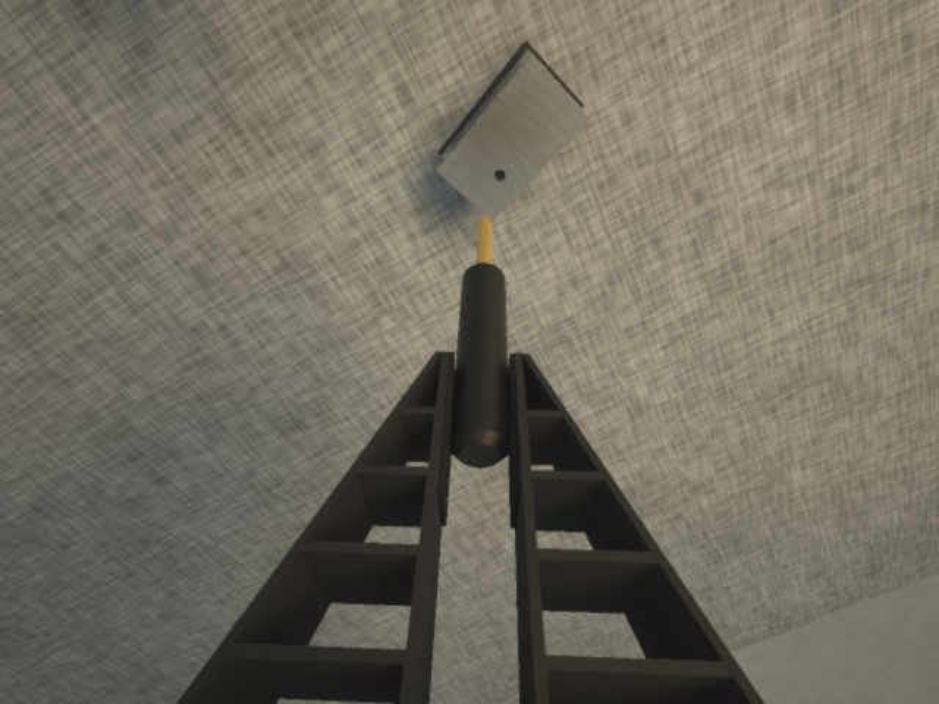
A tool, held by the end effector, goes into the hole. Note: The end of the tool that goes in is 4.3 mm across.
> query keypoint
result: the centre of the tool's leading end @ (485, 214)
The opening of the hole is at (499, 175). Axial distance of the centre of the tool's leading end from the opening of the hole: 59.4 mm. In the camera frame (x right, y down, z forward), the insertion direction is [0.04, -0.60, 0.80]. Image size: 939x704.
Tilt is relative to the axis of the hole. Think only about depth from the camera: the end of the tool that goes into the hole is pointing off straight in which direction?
Toward the camera
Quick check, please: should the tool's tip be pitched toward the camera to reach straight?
No
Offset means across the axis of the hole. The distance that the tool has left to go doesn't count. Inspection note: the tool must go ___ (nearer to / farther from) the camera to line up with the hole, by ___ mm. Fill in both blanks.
Farther from, 4.3 mm
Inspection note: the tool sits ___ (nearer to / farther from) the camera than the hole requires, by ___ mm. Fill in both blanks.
Nearer to, 4.3 mm
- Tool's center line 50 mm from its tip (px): (483, 304)
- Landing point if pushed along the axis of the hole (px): (487, 166)
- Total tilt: 7.8°
